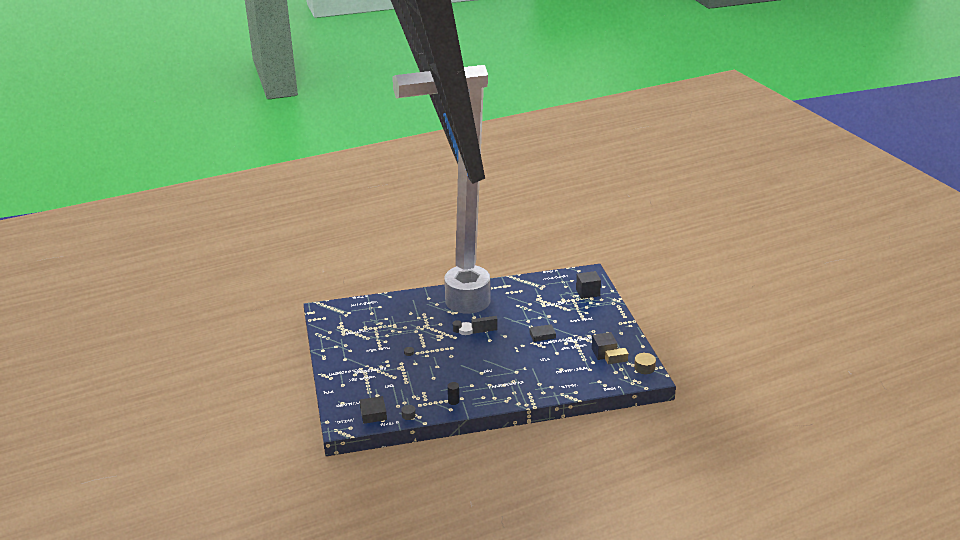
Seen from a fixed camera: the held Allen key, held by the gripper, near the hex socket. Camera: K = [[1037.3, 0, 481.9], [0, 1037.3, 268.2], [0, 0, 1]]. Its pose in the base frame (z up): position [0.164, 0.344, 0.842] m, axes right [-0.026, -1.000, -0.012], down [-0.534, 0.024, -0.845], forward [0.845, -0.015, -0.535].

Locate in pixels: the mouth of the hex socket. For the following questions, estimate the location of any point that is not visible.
(467, 276)
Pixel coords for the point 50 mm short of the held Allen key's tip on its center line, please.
(469, 149)
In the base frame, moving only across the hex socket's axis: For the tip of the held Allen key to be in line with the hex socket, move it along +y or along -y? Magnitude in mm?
-y, 0.5 mm
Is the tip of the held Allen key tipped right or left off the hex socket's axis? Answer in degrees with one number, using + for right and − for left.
-3
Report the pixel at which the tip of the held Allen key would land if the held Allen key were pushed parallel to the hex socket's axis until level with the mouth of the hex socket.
(465, 272)
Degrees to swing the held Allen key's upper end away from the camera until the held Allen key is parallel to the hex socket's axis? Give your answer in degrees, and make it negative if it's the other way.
3
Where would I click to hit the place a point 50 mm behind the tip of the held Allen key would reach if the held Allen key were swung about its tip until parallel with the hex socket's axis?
(462, 146)
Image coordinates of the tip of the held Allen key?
(465, 264)
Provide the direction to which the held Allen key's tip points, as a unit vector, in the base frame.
[0.05, 0.05, -1.00]
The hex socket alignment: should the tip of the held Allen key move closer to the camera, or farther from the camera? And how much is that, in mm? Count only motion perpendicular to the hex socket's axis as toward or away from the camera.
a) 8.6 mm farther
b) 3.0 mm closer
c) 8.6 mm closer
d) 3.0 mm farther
b
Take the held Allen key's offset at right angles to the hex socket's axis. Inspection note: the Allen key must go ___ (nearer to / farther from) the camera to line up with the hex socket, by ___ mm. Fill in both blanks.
Nearer to, 3.0 mm
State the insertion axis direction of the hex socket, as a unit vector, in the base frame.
[0.00, 0.00, -1.00]
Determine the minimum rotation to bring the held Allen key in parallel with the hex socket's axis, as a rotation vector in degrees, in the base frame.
[-3, 3, 0]
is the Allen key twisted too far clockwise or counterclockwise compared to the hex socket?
counterclockwise
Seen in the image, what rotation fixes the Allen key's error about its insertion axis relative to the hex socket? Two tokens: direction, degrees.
clockwise 7
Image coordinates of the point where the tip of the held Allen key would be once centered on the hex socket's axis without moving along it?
(467, 268)
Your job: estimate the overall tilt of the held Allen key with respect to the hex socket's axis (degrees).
4°
